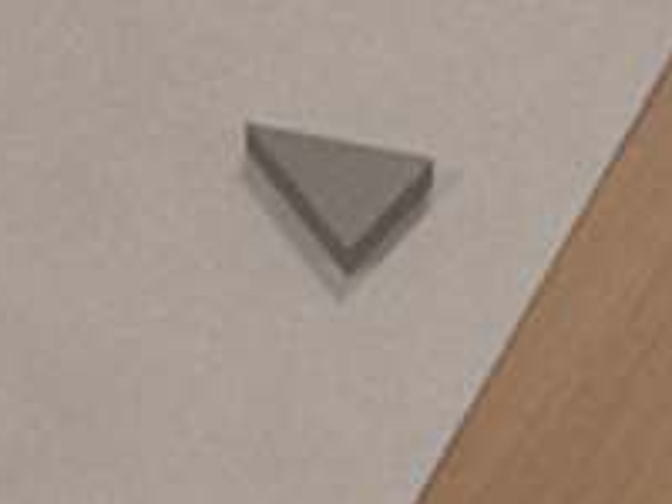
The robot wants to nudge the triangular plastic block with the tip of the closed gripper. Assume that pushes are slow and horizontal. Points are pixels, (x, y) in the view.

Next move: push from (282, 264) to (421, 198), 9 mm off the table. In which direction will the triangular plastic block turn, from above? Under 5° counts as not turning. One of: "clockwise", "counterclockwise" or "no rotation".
counterclockwise

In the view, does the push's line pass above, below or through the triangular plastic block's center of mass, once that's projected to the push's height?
Below it

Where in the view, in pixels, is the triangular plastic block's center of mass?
(341, 189)

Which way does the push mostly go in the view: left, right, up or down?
right
